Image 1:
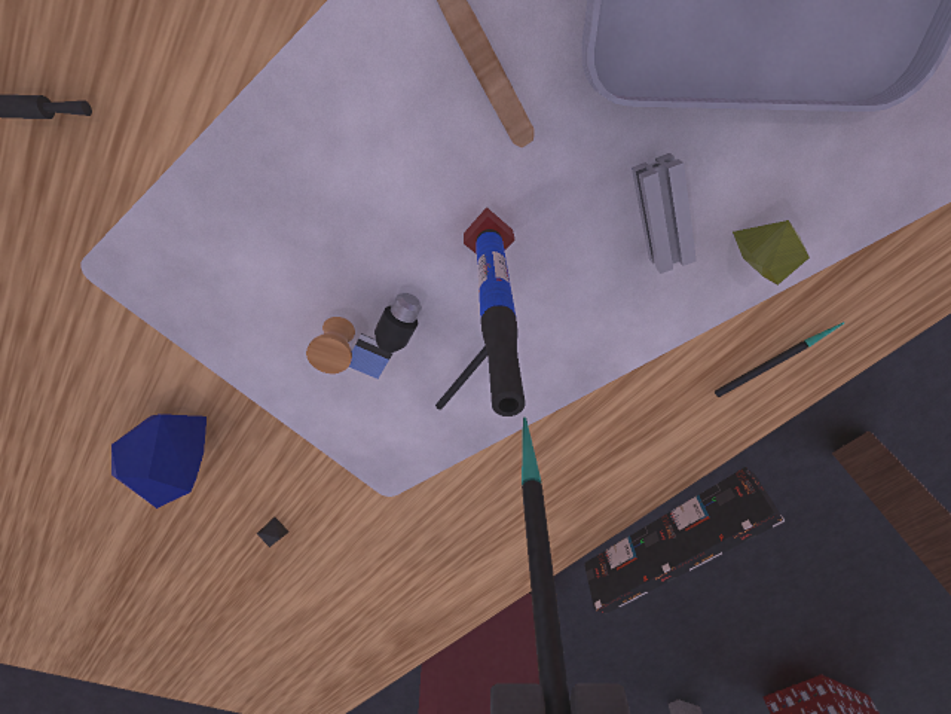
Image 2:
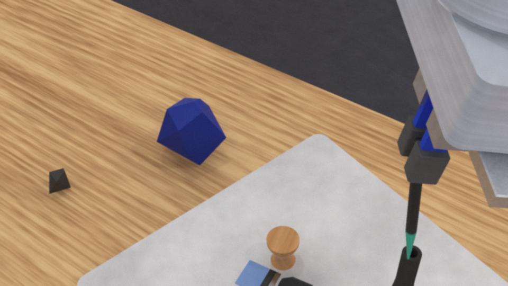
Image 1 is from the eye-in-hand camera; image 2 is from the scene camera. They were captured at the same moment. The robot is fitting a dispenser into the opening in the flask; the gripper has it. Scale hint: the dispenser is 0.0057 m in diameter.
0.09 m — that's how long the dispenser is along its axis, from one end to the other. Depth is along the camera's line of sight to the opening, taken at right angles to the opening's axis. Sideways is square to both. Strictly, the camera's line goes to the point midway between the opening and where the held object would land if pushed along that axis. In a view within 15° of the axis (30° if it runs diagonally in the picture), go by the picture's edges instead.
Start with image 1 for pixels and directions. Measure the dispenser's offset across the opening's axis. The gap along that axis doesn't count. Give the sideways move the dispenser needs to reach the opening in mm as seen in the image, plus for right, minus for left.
-4.5 mm
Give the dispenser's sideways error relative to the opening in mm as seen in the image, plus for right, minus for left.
+4.5 mm
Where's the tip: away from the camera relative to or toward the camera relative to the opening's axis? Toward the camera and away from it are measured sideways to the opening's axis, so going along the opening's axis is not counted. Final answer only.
away
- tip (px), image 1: [524, 418]
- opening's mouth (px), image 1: [508, 405]
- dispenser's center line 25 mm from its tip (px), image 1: [531, 484]
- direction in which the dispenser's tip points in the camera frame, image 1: [0.00, -0.65, 0.76]
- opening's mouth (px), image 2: [412, 252]
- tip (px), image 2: [408, 258]
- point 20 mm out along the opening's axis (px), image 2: [417, 231]
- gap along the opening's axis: 2.5 mm
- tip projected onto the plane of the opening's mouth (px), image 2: [407, 261]
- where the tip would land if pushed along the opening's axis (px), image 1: [523, 413]
